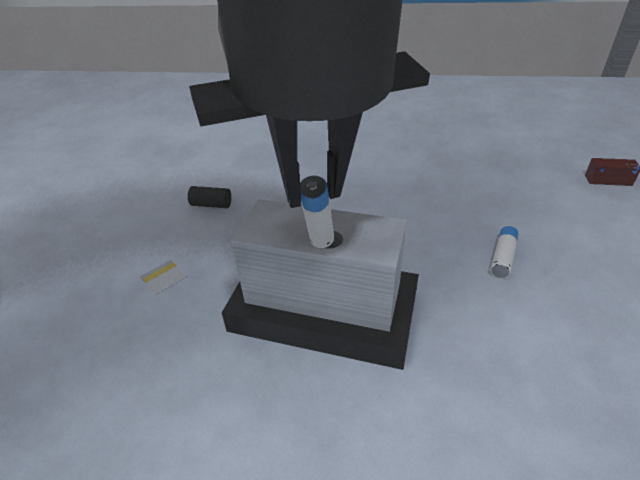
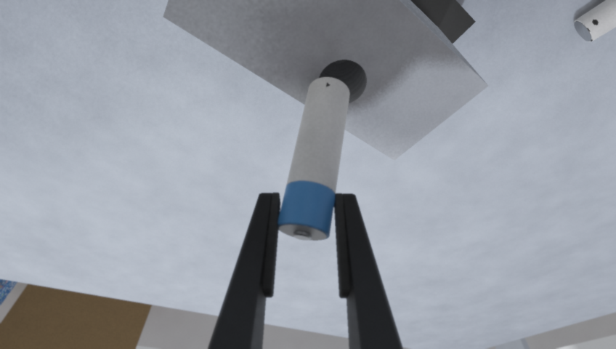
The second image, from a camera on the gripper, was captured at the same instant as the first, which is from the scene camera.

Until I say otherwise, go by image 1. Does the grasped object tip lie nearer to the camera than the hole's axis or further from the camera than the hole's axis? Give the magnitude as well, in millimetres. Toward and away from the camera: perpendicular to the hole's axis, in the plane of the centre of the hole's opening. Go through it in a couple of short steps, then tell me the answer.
Image 1: leading end at (322, 237), hole at (329, 239)
Image 2: leading end at (328, 92), hole at (342, 83)
Let g be the gap along the axis, d the offset away from image 1's camera, and s the offset to the right in image 1
s ≈ -4.1 mm
In image 1 it looks 0.9 mm out along the axis: 0.76 g + 0.65 d + 0.01 s = 0.9
In image 2 it looks 1.9 mm out along the axis: 0.48 g - 0.75 d + 0.46 s = 1.9
Solving: g = 3.6 mm, d = -2.8 mm
Answer: 2.8 mm nearer
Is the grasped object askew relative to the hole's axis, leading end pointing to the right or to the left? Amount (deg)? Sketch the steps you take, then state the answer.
Leading end at (322, 237)
50 mm back along its center line: (312, 186)
If it were straight, that would be at (318, 163)
The difference has a component of 6.4 px to the left
At about 1.99 px/mm, that's 6.4 / 1.99 = 3.2 mm
Its back end leans asin(3.2 / 50) = 4° that way, so its leading end points to the right
Answer: 4 degrees right
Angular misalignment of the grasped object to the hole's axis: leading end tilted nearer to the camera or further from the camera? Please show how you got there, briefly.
If it were straight, the grasped object would be seen about 50° from end-on
It's seen about 31° from end-on
Its back end leans 50 - 31 = 19° nearer to the camera, so its leading end points further from the camera
Answer: further
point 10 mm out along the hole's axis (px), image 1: (328, 226)
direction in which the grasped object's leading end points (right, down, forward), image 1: [0.10, 0.50, 0.86]
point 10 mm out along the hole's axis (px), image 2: (344, 98)
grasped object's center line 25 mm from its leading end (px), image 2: (317, 153)
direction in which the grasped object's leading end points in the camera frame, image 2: [0.17, -0.88, 0.45]
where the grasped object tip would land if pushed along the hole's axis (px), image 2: (328, 86)
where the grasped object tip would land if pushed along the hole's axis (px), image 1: (322, 242)
